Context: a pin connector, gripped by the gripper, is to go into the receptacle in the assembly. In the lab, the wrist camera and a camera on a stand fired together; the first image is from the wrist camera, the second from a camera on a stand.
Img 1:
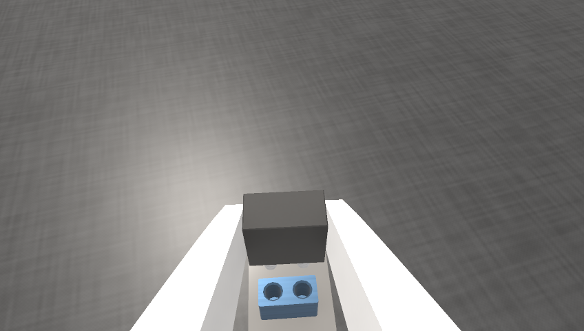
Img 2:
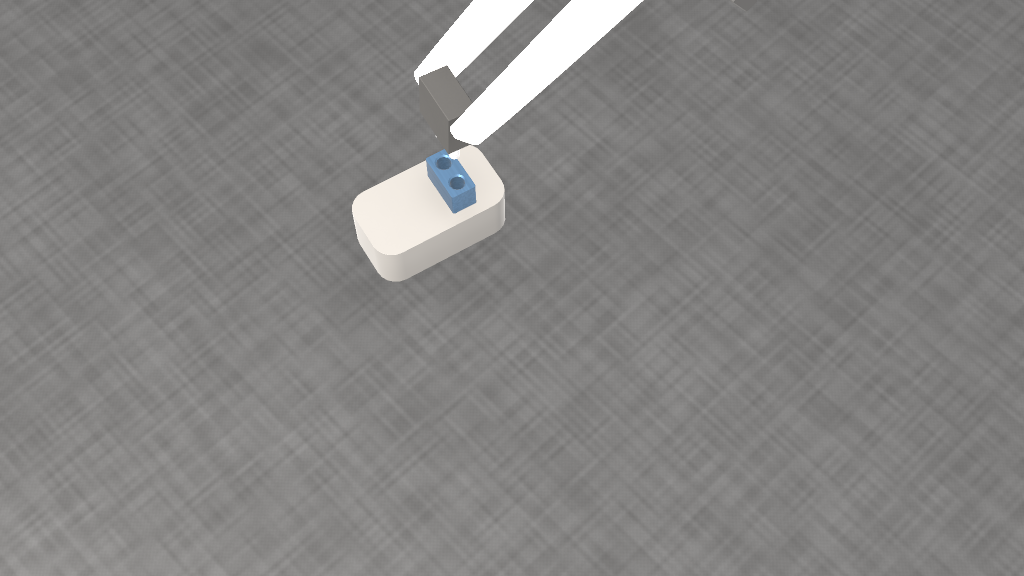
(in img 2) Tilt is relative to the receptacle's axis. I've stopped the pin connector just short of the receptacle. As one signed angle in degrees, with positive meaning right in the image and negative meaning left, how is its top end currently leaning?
3°
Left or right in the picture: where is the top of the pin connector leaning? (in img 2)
Right
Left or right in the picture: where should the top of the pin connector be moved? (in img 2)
Left
